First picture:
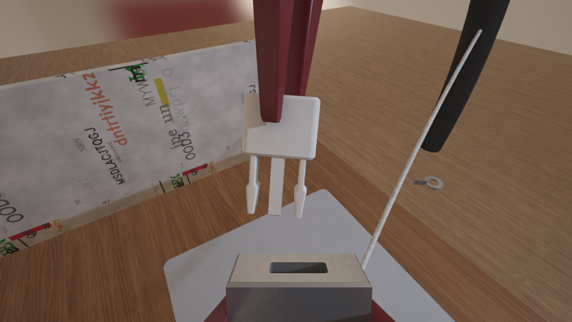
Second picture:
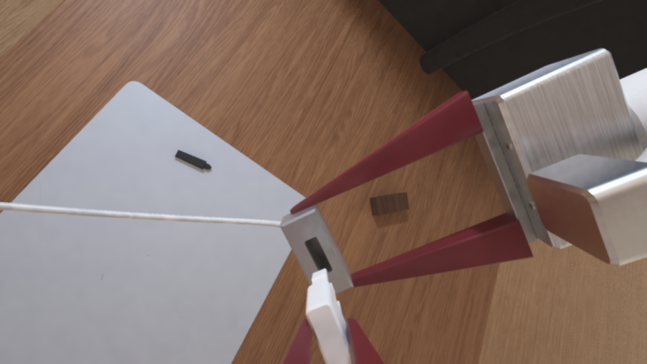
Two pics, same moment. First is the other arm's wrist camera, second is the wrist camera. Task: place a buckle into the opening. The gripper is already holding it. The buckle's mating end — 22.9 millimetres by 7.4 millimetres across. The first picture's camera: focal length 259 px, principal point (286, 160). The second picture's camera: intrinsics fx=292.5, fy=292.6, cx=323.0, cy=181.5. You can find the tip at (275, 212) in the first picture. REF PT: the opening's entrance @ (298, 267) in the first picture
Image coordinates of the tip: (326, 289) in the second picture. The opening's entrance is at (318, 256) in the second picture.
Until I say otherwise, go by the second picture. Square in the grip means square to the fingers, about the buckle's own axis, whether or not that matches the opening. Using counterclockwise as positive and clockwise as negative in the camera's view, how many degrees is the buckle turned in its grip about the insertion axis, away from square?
+22°

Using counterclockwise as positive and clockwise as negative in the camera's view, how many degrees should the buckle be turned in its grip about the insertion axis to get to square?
-22°

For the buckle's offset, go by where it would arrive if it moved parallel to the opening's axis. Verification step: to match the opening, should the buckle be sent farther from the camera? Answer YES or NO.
NO

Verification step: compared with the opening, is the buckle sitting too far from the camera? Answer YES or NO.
YES

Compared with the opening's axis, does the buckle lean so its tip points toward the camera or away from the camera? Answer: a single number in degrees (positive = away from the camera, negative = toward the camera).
5

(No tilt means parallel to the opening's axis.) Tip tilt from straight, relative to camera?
5° away from the camera.

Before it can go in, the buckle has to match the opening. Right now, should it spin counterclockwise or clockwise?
counterclockwise

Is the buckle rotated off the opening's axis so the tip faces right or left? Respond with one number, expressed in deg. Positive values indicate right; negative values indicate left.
0

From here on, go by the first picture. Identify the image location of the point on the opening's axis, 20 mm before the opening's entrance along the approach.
(298, 220)

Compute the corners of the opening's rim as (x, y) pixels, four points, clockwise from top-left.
(270, 262), (325, 262), (328, 273), (268, 273)

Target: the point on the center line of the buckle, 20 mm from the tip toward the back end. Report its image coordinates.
(278, 162)

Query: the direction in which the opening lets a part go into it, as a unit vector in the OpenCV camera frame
[0.00, 0.99, 0.16]

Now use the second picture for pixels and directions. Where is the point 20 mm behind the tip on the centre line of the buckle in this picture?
(327, 307)

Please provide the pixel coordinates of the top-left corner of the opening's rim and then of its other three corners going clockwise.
(303, 242), (316, 236), (333, 270), (321, 276)

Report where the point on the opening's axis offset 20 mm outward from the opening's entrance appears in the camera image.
(318, 270)

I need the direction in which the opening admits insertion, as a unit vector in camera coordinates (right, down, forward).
[-0.02, -0.12, 0.99]

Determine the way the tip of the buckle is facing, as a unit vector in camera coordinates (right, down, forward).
[-0.02, -0.04, 1.00]

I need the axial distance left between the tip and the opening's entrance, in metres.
0.0235 m

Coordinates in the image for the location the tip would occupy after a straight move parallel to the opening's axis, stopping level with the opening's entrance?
(325, 270)

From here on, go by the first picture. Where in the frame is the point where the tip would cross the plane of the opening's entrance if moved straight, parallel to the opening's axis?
(275, 267)
